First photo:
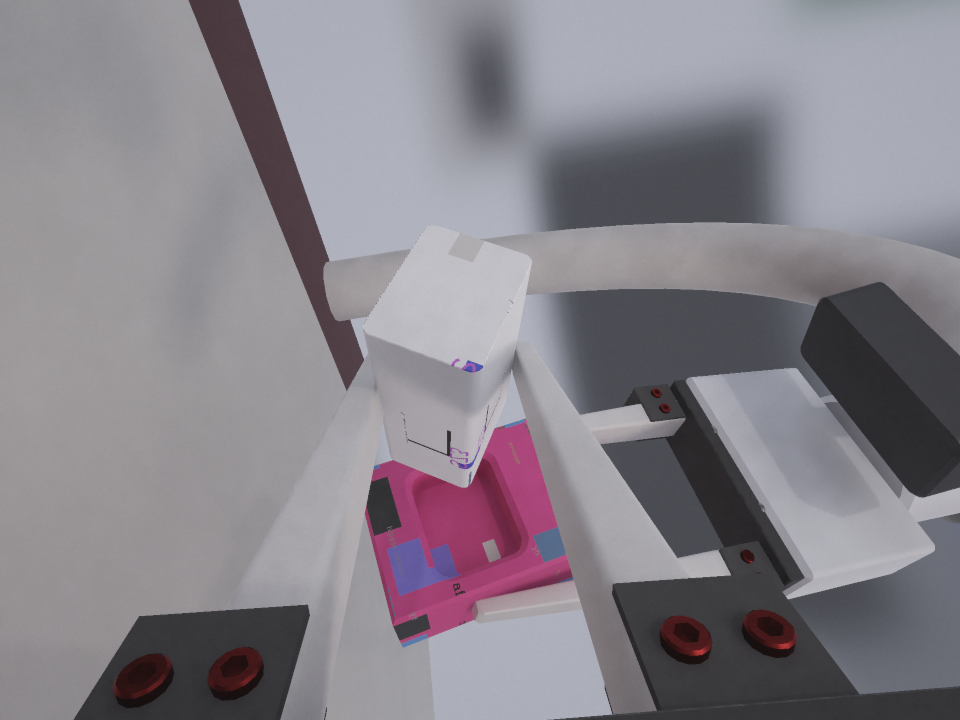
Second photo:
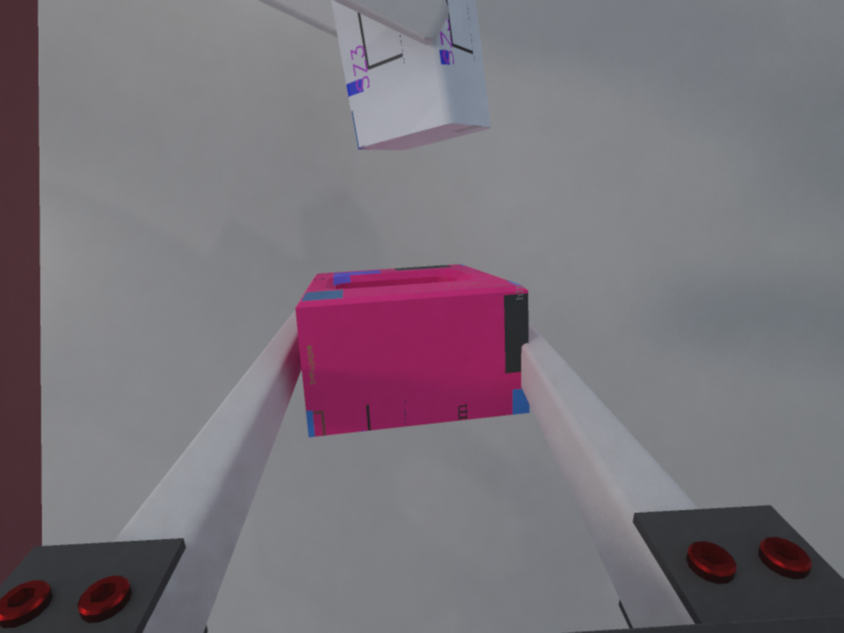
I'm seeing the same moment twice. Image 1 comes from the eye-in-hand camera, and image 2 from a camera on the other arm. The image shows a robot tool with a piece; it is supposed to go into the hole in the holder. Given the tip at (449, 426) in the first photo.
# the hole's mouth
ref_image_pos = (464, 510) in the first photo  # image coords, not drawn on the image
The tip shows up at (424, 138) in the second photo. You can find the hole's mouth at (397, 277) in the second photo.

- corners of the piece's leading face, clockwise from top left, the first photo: (433, 369), (507, 396), (468, 490), (387, 457)
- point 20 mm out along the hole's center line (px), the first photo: (464, 482)
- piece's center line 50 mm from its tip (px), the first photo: (451, 316)
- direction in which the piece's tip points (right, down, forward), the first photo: [-0.05, 0.54, 0.84]
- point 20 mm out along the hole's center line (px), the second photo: (393, 204)
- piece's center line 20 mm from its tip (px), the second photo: (412, 58)
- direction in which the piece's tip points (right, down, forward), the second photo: [0.16, 0.97, 0.21]
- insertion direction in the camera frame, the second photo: [0.05, 0.98, 0.19]
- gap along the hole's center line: 36.8 mm
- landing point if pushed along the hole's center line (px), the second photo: (431, 275)
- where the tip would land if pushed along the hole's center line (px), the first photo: (453, 485)
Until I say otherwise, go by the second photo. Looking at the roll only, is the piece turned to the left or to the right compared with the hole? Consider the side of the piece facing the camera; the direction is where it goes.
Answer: left
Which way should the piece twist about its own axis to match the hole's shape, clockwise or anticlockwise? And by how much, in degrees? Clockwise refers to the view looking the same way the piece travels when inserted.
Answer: anticlockwise, 42°
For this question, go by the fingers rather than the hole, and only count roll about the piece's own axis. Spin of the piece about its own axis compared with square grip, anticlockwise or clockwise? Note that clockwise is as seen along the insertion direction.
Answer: clockwise
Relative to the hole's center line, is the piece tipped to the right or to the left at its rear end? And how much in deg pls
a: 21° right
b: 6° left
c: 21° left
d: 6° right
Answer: b
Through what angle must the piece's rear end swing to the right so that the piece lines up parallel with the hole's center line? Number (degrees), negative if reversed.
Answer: 6
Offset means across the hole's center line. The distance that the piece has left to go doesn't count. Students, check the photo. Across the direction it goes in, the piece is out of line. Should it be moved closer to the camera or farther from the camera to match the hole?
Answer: Closer
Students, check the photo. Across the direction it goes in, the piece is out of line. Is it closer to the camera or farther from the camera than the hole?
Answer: Farther
